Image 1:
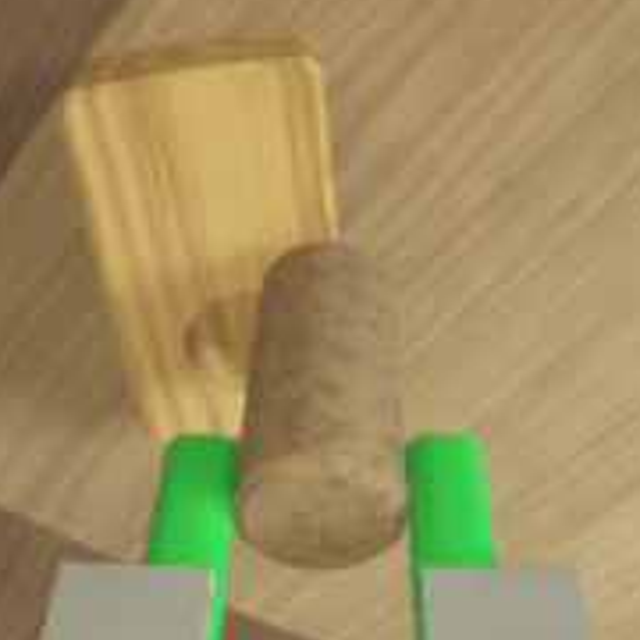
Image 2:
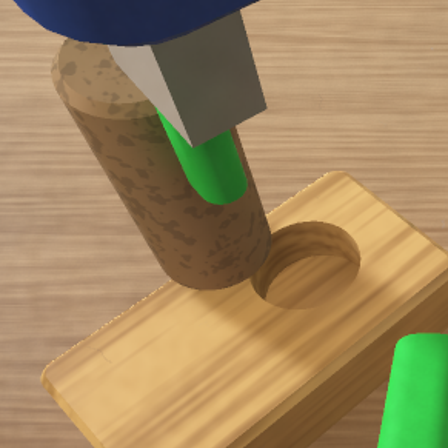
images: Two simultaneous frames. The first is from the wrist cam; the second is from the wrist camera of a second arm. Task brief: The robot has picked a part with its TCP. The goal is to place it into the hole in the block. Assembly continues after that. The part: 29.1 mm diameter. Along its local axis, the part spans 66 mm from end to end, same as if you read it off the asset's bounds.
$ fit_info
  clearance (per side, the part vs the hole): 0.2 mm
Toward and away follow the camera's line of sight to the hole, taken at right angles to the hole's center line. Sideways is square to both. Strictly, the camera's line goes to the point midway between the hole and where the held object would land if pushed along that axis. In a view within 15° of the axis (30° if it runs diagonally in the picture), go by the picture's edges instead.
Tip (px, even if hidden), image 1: (327, 292)
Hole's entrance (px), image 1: (248, 344)
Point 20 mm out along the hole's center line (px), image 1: (250, 400)
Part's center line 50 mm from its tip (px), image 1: (321, 453)
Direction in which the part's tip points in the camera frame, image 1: [0.00, -0.69, 0.72]
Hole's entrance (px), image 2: (305, 263)
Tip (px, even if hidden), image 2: (216, 247)
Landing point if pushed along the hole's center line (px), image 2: (220, 253)
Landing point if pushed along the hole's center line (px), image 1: (326, 285)

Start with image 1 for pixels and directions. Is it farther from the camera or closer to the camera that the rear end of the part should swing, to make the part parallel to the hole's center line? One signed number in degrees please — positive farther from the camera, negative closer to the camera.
-1

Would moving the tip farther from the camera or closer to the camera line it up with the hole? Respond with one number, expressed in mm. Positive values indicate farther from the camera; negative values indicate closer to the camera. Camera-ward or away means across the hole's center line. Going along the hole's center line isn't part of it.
14.3

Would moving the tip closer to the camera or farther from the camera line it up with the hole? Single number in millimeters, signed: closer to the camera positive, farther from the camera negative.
-14.3

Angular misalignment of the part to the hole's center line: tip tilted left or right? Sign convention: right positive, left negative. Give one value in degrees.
6

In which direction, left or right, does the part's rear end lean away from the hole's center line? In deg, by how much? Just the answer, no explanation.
Left, 6°

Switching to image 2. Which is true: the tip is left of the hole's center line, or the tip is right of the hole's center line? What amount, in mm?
Left, 18.9 mm

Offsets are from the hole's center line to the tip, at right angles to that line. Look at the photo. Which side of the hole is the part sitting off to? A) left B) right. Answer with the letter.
A

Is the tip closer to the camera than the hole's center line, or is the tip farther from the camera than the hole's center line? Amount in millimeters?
Farther, 14.4 mm

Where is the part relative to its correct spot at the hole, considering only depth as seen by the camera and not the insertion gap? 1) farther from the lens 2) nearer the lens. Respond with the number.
1
